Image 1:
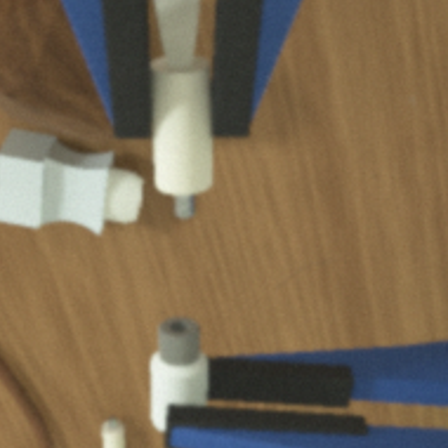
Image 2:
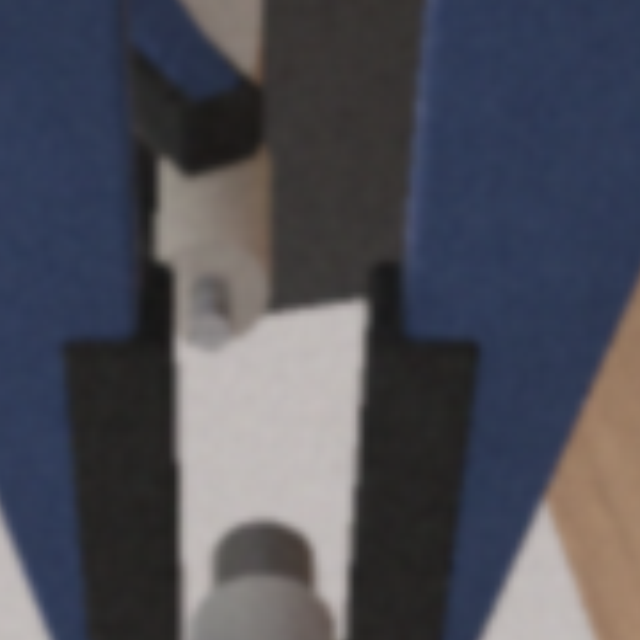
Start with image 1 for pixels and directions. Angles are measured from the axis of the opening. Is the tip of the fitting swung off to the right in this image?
Yes.

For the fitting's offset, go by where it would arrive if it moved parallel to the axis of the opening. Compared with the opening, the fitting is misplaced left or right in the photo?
Right

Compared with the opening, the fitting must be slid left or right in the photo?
Left

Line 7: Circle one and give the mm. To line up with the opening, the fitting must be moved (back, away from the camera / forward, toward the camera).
Back, away from the camera, 4.5 mm

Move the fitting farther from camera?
Yes

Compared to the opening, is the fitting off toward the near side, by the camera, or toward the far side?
Toward the near side, 4.5 mm.
